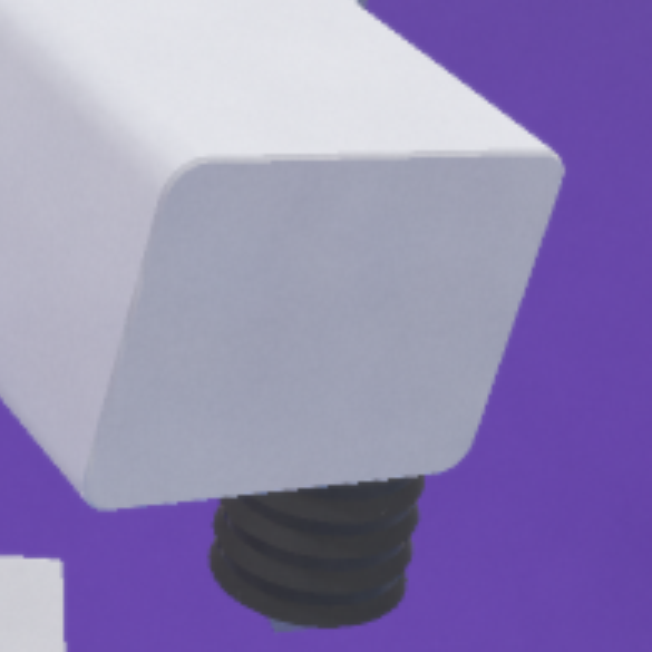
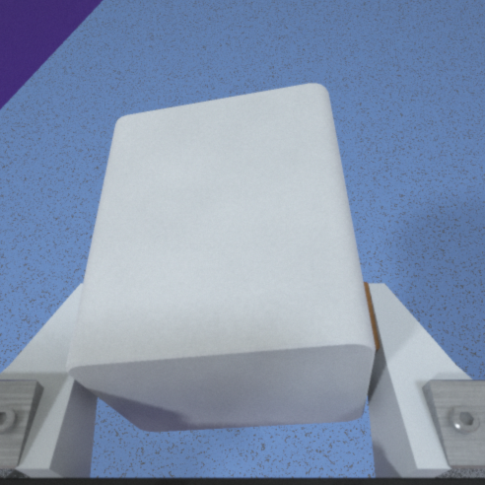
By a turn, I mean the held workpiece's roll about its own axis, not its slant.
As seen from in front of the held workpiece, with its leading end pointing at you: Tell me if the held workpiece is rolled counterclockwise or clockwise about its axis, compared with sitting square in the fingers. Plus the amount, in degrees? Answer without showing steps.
clockwise, 11 degrees
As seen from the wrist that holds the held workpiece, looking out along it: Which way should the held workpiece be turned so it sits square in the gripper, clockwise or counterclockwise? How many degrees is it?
clockwise, 11 degrees
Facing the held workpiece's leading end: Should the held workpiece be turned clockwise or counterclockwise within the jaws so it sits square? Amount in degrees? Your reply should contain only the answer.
counterclockwise, 11 degrees
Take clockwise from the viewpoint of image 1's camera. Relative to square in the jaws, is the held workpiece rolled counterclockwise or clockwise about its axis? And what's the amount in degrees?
clockwise, 11 degrees
